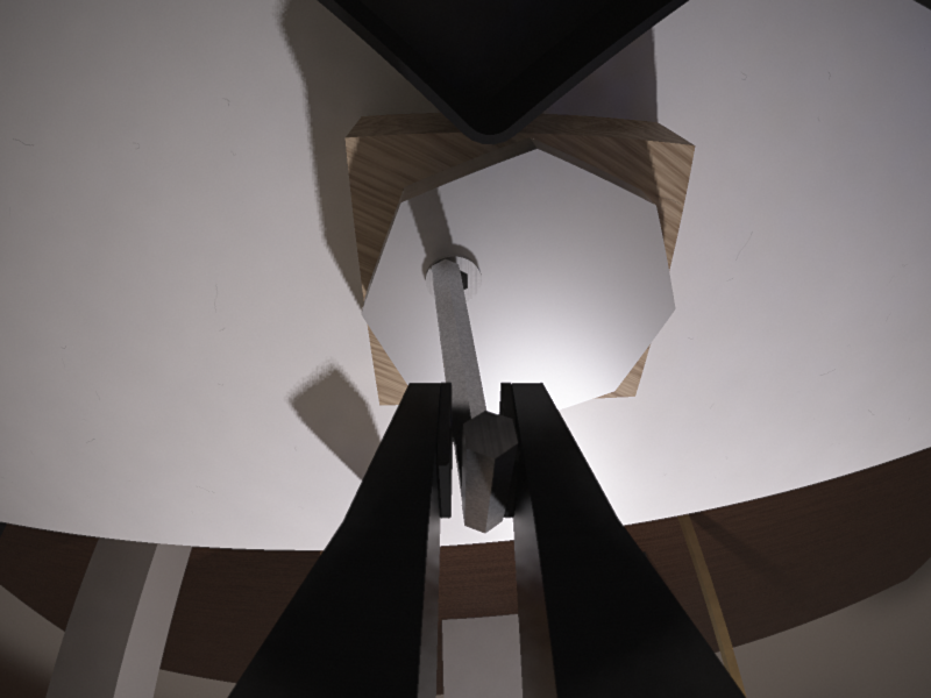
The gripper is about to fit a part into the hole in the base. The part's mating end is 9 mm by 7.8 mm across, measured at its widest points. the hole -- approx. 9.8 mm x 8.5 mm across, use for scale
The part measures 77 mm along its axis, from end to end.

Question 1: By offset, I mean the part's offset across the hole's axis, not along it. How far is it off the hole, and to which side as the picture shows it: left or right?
2 mm to the left
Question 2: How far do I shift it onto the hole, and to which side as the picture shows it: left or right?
2 mm to the right
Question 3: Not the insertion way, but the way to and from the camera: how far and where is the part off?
4 mm too close to the camera
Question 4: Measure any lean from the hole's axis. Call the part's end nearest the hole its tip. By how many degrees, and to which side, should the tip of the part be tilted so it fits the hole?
5.0° to the right
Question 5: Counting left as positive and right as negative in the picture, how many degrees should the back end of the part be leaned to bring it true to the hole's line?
5.0°
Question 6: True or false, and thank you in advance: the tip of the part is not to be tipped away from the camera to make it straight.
False
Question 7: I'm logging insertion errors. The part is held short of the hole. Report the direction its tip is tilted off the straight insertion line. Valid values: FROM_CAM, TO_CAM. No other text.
TO_CAM
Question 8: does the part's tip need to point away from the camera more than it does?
yes
